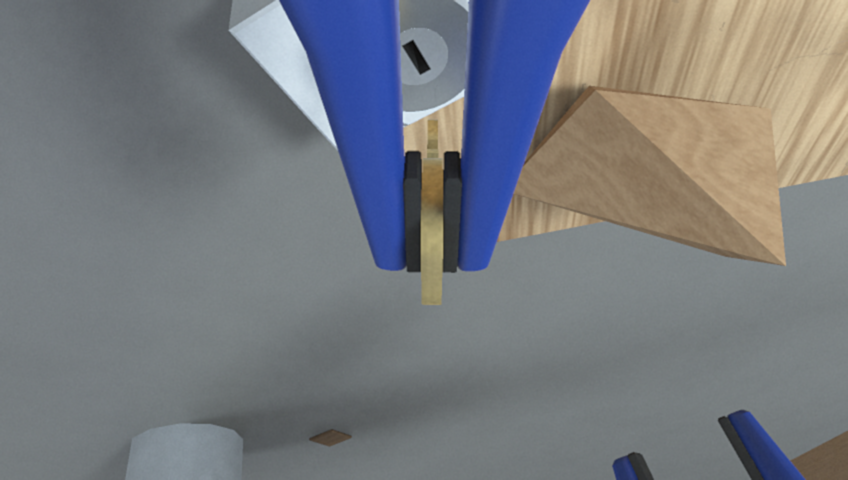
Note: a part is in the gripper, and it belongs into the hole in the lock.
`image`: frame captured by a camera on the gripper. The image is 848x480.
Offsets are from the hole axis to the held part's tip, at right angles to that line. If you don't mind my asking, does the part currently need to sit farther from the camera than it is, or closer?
closer

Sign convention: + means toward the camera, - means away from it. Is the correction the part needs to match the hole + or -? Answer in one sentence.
The correction is +.

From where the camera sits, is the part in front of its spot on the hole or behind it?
behind

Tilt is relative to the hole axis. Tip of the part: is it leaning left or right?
Right.

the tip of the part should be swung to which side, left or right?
left

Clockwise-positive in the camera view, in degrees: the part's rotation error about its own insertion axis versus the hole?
27°

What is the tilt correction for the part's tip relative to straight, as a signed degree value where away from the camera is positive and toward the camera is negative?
-8°

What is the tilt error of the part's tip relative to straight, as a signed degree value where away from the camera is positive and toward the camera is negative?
+8°

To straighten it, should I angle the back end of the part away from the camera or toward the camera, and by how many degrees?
Away from the camera, 8 degrees
